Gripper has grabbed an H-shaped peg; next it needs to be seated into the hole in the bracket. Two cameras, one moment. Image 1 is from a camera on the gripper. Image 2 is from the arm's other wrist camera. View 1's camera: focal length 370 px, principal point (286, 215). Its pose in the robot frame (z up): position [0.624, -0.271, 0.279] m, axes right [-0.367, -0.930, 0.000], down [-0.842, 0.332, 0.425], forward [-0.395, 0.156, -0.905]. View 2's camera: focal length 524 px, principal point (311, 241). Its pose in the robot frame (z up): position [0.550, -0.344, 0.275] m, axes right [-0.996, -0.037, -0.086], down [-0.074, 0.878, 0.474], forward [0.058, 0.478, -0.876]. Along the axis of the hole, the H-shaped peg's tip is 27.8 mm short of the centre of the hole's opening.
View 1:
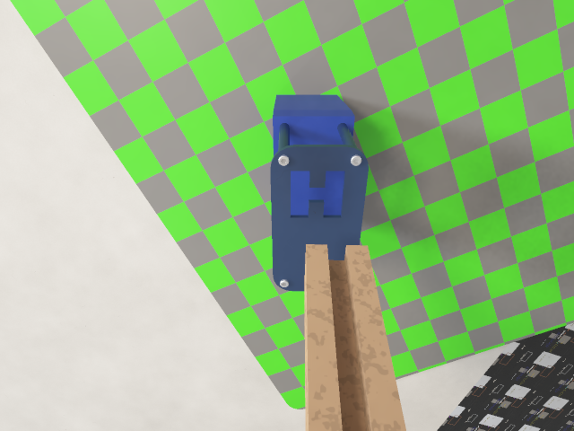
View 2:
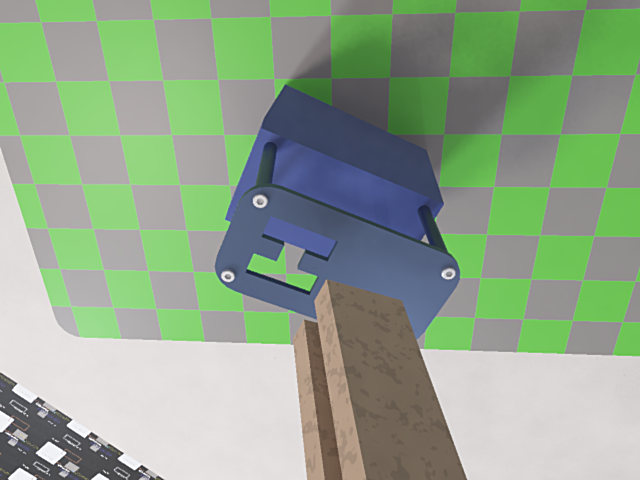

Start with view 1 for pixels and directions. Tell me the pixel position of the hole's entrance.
(316, 195)
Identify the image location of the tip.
(334, 264)
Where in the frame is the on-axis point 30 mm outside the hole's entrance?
(322, 234)
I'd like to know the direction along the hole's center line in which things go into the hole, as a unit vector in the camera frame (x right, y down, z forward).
[0.00, -0.51, 0.86]
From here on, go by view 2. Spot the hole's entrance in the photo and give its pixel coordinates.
(290, 257)
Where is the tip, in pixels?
(345, 316)
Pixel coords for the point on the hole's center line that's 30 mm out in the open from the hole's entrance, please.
(287, 318)
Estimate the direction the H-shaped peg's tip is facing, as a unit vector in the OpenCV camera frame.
[-0.10, -0.57, 0.81]
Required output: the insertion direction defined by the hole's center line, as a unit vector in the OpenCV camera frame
[0.00, -0.51, 0.86]
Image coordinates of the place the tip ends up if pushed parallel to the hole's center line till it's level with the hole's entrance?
(341, 260)
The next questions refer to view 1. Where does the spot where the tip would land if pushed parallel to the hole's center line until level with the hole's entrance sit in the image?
(327, 225)
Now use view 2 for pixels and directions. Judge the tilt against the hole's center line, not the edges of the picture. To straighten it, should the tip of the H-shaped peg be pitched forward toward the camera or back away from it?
The tip should be pitched back away from the camera.
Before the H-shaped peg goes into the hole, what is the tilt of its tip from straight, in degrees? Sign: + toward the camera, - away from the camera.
+5°
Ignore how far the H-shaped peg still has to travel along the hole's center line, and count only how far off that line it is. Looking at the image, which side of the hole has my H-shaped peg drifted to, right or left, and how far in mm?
Right, 15.6 mm
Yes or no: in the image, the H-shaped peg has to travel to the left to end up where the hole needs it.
Yes
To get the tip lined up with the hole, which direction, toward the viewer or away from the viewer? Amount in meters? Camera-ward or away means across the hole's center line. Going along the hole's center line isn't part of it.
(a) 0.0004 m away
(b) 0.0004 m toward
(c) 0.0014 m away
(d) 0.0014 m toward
d
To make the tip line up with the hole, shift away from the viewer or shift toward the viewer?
Toward
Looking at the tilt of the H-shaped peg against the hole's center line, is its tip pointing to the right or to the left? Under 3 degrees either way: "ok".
Left
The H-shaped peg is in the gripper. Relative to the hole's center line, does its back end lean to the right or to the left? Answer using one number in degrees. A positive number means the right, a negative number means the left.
6
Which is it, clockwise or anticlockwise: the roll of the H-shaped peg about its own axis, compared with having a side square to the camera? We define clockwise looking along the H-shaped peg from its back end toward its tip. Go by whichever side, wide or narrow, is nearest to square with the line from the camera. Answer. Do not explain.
Clockwise
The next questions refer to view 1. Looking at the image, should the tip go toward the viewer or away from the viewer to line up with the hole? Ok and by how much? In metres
0.0155 m toward
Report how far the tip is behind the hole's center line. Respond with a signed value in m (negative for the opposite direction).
0.0155
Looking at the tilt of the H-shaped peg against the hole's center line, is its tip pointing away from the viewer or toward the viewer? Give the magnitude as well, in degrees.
7 degrees toward
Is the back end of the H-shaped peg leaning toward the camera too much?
No
